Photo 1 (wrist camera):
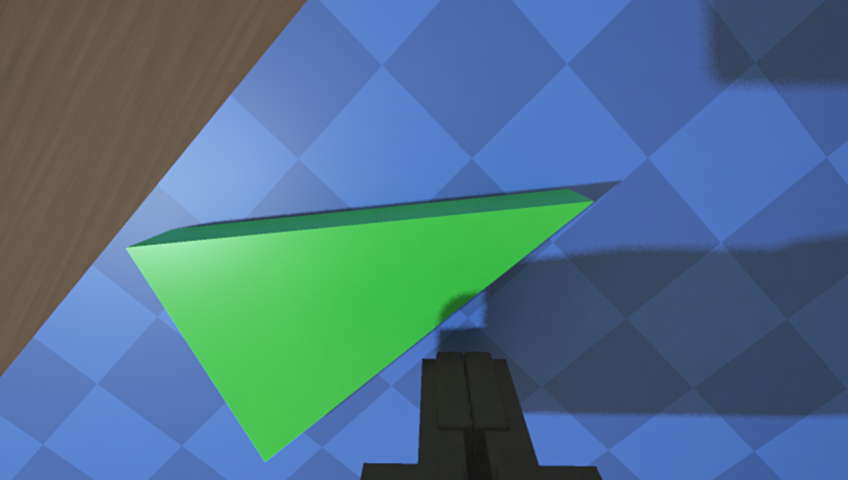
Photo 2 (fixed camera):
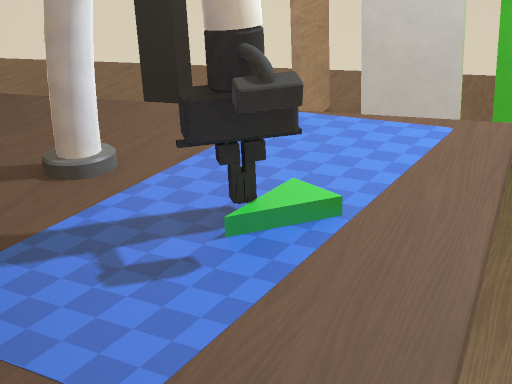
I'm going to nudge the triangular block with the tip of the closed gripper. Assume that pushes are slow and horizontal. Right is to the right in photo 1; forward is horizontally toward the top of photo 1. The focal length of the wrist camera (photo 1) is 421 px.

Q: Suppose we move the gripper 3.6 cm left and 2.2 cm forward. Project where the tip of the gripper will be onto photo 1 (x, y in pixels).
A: [342, 315]

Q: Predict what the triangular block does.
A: It slides along with almost no turn.
